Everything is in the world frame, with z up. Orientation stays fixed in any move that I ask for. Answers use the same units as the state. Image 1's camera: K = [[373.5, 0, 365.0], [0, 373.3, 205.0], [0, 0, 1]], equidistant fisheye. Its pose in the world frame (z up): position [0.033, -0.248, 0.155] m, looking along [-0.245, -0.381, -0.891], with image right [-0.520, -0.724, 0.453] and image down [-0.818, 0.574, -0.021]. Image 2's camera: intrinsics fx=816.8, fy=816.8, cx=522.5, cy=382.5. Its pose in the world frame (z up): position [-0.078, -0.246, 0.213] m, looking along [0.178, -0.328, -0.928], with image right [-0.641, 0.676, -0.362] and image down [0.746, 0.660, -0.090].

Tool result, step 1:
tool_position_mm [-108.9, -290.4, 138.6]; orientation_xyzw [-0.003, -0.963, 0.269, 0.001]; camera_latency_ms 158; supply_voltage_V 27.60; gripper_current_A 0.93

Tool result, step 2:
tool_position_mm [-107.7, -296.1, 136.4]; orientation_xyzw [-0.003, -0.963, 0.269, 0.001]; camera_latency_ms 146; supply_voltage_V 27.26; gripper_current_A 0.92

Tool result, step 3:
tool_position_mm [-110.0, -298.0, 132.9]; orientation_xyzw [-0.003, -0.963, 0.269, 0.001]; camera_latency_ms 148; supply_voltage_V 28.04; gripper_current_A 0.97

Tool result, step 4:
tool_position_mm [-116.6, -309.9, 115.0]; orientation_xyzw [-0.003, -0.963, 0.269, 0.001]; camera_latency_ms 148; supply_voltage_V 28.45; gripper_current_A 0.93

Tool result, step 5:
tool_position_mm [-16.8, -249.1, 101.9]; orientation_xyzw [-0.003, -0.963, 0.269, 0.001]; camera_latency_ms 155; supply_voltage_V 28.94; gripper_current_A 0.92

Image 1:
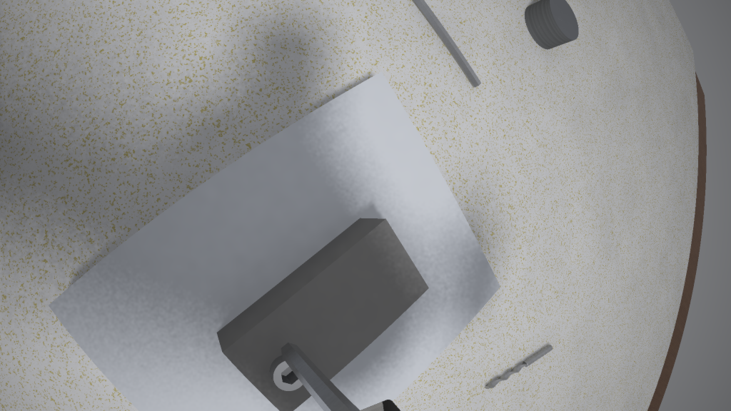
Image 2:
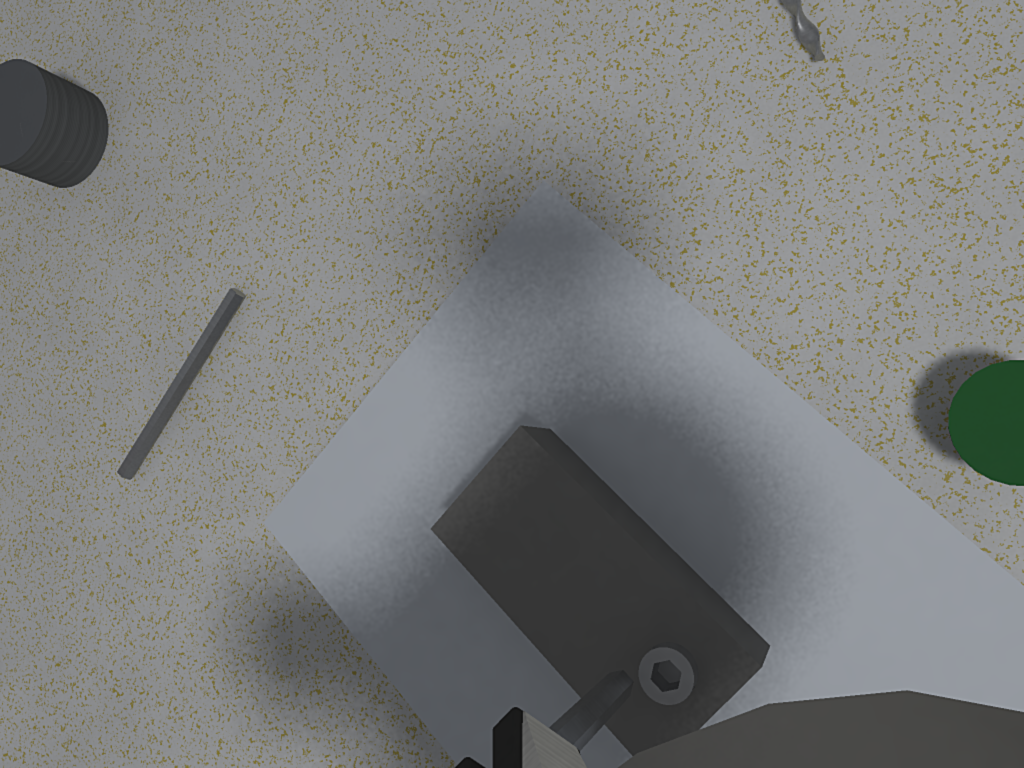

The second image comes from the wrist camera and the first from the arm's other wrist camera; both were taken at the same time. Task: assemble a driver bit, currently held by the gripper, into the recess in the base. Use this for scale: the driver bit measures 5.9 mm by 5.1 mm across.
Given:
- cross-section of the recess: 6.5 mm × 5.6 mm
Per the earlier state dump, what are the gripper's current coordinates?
[-16.8, -249.1, 101.9]
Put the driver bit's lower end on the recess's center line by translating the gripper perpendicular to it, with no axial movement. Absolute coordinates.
[-24.4, -244.0, 101.9]
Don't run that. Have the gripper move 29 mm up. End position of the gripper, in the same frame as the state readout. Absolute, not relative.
[-16.8, -249.1, 130.9]
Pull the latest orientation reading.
[-0.003, -0.963, 0.269, 0.001]
